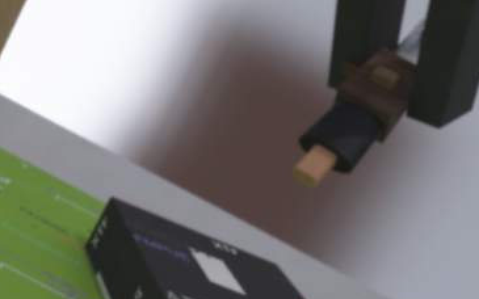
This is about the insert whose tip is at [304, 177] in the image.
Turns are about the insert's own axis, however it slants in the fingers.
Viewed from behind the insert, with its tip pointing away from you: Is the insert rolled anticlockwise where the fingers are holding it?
yes
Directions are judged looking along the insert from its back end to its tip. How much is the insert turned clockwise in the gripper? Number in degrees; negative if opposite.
-15
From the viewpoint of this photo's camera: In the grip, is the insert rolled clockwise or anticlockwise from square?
clockwise
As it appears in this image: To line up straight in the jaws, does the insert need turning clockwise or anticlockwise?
anticlockwise
